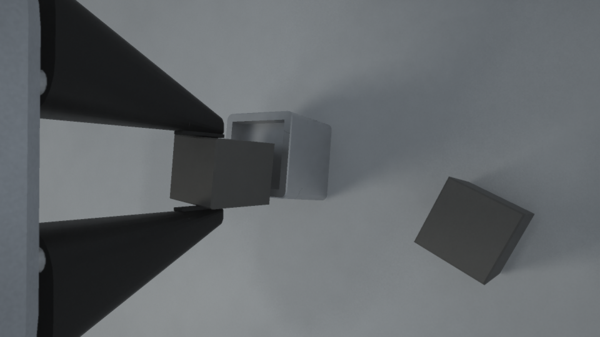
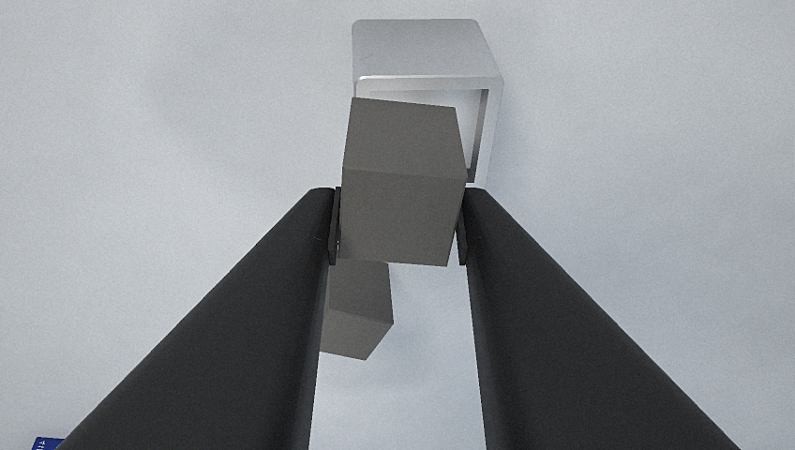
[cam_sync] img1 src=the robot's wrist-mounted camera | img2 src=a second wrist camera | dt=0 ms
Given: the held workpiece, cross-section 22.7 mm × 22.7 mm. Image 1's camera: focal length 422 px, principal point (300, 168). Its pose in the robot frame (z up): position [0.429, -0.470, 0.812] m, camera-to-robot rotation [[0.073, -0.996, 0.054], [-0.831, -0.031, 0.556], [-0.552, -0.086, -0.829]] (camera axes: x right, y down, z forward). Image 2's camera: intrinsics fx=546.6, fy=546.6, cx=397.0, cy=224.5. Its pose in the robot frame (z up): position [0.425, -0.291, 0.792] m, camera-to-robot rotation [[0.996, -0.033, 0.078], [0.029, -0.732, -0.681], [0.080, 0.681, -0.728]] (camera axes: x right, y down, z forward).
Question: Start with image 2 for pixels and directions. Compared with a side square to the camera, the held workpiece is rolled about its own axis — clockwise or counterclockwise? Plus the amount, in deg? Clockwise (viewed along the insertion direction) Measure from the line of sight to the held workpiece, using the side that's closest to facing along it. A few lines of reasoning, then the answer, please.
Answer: Across its leading end, its midline runs from (351, 141) to (444, 150)
Square to the camera, that would run from (351, 146) to (444, 145)
So it's rolled about 7° clockwise
Answer: 7° clockwise
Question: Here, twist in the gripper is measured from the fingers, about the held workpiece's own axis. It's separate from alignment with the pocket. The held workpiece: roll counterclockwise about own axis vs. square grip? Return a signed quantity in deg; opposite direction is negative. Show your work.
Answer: Across its leading end, its midline runs from (351, 141) to (444, 150)
Square in the fingers, that would run from (351, 145) to (444, 145)
So it's rolled about 6° clockwise
Answer: -6
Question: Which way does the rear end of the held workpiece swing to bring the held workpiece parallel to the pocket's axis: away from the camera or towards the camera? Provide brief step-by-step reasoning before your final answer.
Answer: Leading end at (398, 145)
20 mm back along its center line: (398, 196)
If it were straight, that would be at (406, 201)
The difference has a component of 6.2 px towards the camera
At about 3.73 px/mm, that's 6.2 / 3.73 = 1.7 mm
Its rear end leans asin(1.7 / 20) = 5° that way, so its leading end points away from the camera
Answer: Away
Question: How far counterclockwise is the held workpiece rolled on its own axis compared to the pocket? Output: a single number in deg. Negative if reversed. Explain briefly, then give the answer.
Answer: Across its leading end, its midline runs from (351, 141) to (444, 150)
Matched to the pocket, that would run from (351, 144) to (444, 146)
So it's rolled about 5° clockwise
Answer: -5
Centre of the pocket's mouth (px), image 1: (254, 153)
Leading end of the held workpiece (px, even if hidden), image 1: (250, 170)
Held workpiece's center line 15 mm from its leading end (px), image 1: (221, 170)
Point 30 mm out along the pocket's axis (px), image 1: (196, 143)
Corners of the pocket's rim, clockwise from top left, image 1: (232, 121), (284, 119), (279, 189), (227, 185)
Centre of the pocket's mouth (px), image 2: (426, 140)
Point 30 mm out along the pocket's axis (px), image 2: (444, 227)
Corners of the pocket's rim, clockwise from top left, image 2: (369, 90), (489, 89), (474, 182), (370, 185)
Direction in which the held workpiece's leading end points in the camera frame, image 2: [0.00, -0.63, 0.78]
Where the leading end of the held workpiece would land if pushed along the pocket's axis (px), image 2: (397, 141)
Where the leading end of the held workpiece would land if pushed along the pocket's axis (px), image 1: (253, 171)
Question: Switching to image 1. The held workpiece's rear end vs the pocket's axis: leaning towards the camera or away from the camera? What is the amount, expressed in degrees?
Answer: 4° away
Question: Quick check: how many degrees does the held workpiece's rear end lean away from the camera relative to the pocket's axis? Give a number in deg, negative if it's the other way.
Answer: 4
